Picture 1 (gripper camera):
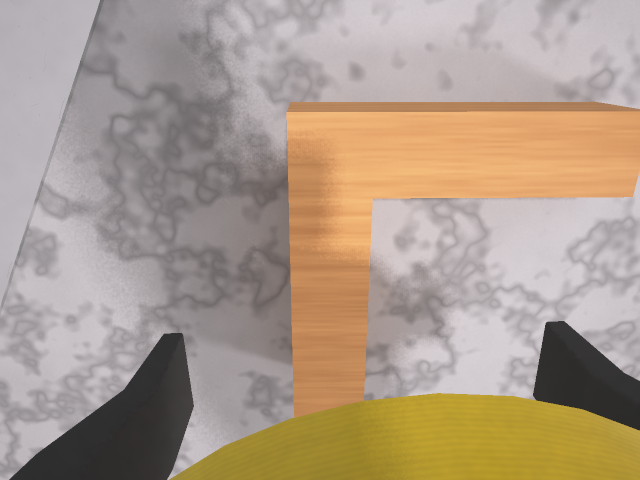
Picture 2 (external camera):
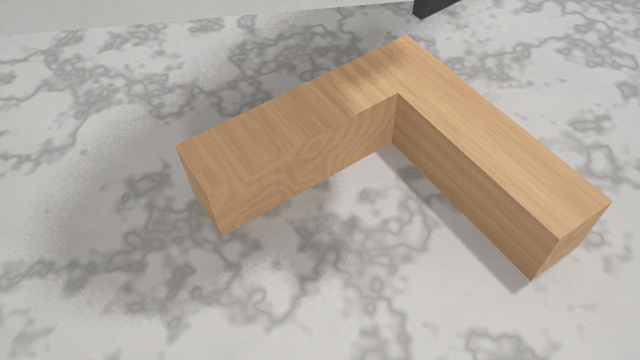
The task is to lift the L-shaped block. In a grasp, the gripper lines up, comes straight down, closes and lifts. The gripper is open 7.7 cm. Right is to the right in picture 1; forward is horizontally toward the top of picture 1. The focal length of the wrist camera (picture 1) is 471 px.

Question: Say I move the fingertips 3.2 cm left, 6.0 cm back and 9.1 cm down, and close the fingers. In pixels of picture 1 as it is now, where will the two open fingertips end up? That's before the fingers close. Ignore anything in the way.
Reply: (178, 357) and (352, 351)

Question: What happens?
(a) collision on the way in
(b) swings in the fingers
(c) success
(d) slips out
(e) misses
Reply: a
